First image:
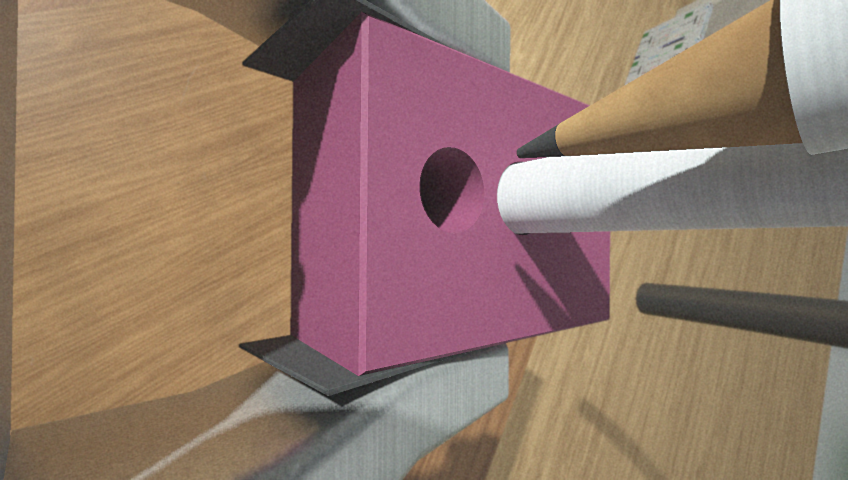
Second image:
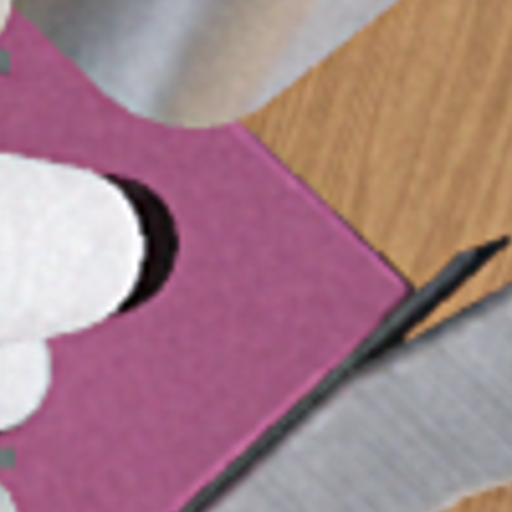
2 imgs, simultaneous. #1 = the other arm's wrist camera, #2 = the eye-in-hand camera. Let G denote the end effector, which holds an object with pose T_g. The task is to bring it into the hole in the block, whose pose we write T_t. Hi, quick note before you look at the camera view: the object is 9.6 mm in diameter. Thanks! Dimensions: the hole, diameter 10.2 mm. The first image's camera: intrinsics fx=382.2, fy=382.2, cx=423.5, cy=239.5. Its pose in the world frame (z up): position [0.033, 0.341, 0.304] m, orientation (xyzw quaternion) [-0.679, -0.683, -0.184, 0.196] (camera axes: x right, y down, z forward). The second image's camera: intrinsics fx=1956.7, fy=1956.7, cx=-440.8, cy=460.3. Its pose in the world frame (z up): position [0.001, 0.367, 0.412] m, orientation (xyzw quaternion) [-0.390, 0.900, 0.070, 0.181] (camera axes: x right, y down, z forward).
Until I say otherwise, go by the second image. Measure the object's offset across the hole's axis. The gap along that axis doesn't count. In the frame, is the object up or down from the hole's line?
It's down from the line in the frame.
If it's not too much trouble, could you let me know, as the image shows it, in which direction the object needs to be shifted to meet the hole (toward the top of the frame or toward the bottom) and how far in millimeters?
Toward the top of the frame, 1 mm
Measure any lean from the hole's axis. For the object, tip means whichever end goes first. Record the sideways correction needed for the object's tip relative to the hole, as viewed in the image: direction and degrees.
Right, 2°
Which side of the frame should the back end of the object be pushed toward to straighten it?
Left
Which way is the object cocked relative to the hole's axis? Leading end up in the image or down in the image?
up
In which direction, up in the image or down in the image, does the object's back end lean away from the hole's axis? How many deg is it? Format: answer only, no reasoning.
3° down
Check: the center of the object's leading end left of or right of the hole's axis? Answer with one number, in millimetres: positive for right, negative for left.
2
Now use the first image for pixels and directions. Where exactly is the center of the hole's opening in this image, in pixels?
(454, 190)
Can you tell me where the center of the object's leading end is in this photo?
(519, 153)
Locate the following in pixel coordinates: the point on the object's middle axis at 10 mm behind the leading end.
(628, 120)
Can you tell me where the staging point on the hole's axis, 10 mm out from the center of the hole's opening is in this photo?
(521, 179)
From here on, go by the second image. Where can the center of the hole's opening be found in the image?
(106, 245)
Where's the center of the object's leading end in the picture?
(109, 249)
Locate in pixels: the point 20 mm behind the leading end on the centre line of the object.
(52, 250)
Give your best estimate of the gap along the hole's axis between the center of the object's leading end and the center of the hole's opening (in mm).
11
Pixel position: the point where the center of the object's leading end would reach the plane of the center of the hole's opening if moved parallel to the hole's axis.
(139, 257)
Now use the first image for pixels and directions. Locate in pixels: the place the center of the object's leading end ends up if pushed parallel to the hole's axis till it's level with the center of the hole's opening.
(447, 170)
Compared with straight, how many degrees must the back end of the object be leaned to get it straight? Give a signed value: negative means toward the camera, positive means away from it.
-2°
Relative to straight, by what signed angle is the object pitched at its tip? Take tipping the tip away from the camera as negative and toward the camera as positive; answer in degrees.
+2°
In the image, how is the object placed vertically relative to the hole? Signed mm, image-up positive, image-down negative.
+2 mm
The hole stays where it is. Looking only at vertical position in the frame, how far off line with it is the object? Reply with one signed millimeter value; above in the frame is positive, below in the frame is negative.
+2 mm
